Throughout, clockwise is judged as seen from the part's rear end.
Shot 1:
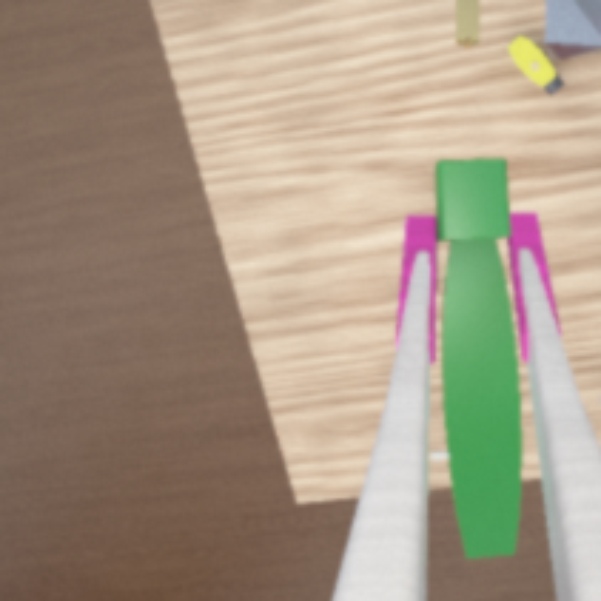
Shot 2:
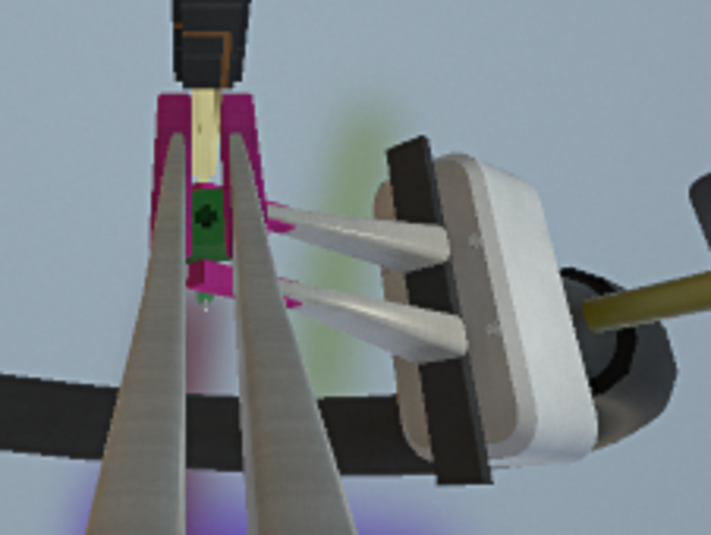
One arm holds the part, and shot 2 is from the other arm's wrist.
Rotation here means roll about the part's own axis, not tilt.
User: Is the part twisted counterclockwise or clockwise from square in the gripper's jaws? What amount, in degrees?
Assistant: Clockwise, 5°
